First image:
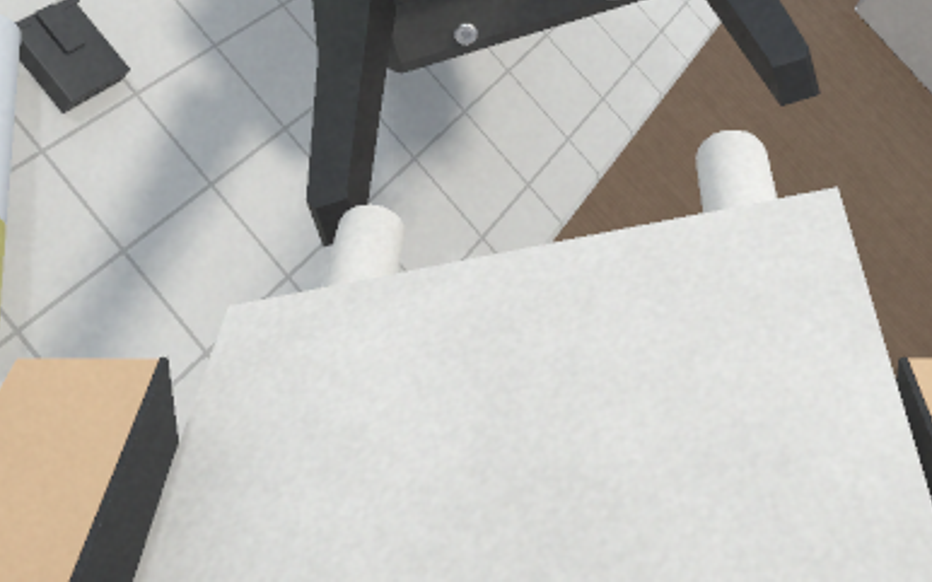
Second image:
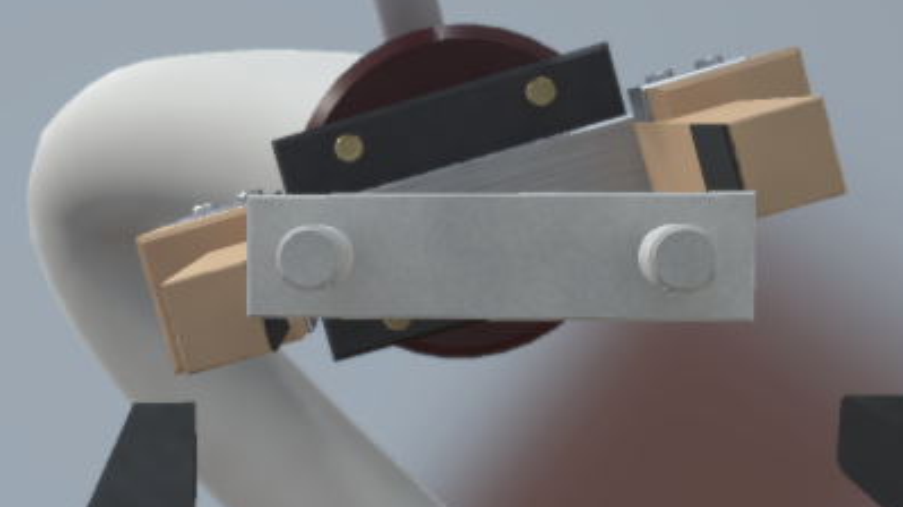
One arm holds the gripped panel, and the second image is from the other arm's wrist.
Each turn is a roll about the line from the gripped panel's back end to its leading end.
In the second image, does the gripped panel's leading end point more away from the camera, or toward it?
toward
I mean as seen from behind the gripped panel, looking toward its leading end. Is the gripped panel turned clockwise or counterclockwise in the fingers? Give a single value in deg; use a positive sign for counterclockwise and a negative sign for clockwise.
15.9
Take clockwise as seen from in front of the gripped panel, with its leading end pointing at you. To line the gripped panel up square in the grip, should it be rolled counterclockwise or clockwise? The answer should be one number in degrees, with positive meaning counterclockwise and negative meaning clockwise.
15.9
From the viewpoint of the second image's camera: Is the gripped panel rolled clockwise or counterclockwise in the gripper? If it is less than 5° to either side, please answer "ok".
clockwise
